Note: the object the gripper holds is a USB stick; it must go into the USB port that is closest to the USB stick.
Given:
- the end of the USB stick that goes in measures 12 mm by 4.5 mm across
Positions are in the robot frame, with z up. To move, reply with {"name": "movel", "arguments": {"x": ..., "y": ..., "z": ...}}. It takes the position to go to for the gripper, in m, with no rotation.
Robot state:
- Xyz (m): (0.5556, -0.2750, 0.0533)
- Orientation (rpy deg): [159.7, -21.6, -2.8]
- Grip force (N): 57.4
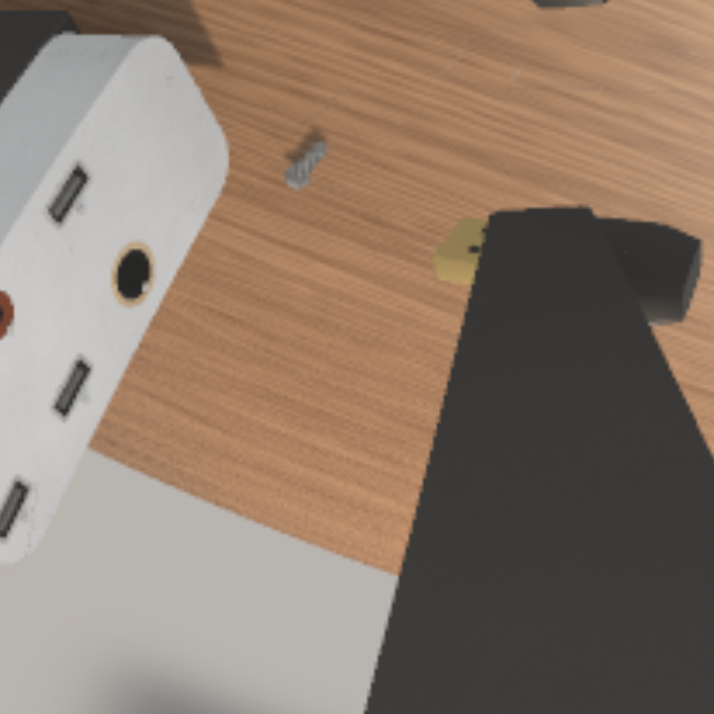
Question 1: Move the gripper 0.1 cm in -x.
{"name": "movel", "arguments": {"x": 0.5546, "y": -0.2750, "z": 0.0533}}
